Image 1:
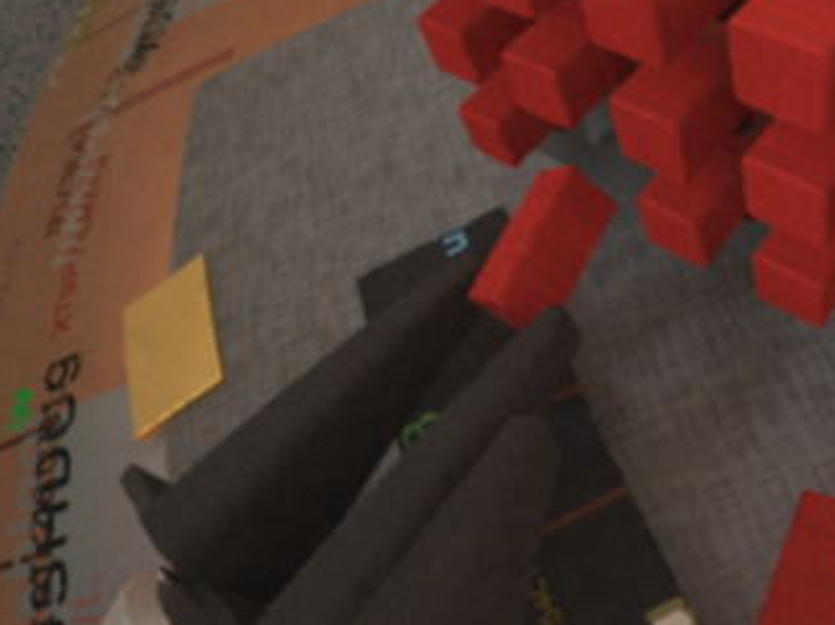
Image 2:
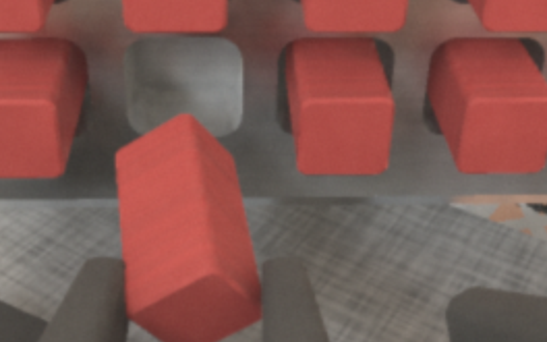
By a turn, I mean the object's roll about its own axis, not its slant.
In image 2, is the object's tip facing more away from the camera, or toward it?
Away
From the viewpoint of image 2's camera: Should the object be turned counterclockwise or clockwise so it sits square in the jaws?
Clockwise
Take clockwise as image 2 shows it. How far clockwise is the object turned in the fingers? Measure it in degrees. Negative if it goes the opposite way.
-31
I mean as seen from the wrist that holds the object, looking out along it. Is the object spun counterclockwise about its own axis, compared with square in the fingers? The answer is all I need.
Yes
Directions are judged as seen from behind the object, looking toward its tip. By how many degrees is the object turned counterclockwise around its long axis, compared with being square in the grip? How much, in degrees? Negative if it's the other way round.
31
